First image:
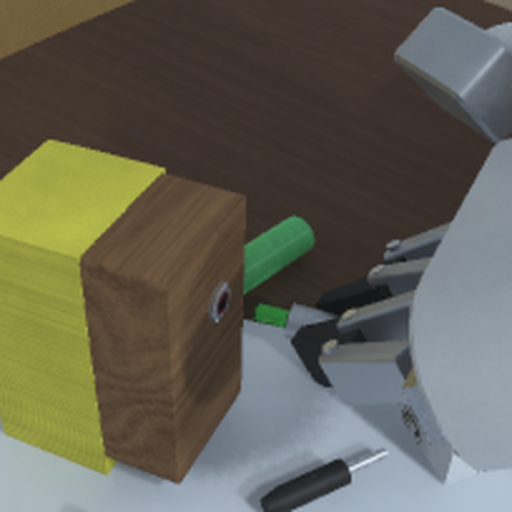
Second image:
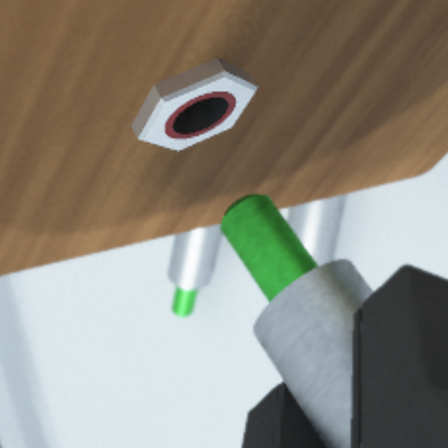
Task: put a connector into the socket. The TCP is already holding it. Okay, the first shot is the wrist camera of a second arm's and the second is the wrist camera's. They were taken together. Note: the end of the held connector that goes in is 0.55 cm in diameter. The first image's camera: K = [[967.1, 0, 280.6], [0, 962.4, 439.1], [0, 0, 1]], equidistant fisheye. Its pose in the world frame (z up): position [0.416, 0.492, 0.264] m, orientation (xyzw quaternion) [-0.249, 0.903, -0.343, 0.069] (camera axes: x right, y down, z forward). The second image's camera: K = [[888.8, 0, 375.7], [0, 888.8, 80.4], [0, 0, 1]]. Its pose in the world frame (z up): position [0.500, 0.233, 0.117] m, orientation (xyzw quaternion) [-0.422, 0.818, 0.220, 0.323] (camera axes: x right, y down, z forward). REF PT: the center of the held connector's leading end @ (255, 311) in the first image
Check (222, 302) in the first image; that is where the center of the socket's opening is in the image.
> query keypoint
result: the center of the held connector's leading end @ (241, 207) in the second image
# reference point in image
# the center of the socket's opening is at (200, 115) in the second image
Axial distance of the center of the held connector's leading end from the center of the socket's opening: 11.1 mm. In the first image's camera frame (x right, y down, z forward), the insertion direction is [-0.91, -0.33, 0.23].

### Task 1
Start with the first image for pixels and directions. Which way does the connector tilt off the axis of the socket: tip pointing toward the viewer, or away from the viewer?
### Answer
toward
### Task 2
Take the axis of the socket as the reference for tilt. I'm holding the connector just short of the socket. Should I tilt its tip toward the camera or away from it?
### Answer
Away from the camera.
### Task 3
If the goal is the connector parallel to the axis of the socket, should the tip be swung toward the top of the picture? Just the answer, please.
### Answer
yes
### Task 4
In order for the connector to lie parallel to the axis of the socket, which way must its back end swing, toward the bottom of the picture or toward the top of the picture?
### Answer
down
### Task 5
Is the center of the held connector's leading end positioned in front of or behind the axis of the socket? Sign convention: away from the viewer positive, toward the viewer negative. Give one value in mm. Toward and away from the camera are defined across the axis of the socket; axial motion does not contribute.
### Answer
-0.6
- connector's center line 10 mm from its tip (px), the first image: (286, 319)
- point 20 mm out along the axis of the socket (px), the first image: (282, 322)
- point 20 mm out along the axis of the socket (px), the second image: (290, 286)
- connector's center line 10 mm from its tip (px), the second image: (298, 290)
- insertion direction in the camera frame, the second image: [-0.49, -0.77, 0.41]
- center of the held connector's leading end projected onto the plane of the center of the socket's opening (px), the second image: (193, 116)
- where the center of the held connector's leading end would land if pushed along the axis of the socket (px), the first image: (222, 300)
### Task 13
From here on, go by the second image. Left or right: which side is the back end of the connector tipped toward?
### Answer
Right
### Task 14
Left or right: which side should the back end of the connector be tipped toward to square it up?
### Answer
Left
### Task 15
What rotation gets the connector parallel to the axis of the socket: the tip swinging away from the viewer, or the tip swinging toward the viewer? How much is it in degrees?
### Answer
4.2° toward
